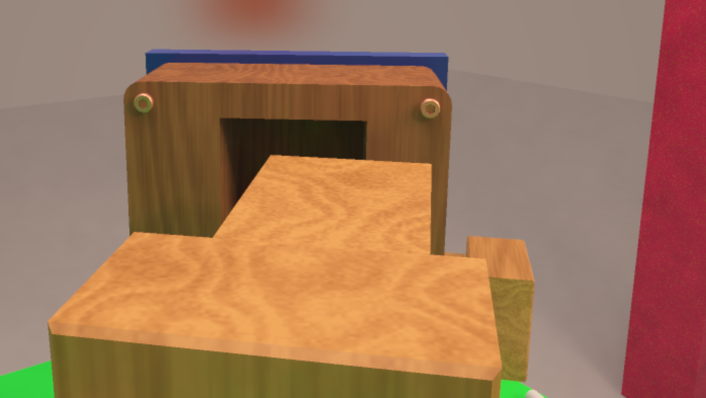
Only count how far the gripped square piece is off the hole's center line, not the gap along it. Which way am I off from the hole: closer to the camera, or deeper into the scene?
Deeper into the scene.
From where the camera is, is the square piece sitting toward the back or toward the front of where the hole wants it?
back
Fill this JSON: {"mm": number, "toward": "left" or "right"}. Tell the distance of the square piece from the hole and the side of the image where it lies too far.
{"mm": 15.1, "toward": "right"}
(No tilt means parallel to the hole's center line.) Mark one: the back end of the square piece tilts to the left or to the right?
left
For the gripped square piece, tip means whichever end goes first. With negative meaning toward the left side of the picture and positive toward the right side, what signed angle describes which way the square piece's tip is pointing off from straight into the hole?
+6°
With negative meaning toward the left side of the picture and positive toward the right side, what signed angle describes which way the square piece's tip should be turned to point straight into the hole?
-6°
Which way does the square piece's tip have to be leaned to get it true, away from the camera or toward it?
Away
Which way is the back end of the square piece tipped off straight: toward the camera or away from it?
The back end is tipped away from the camera.
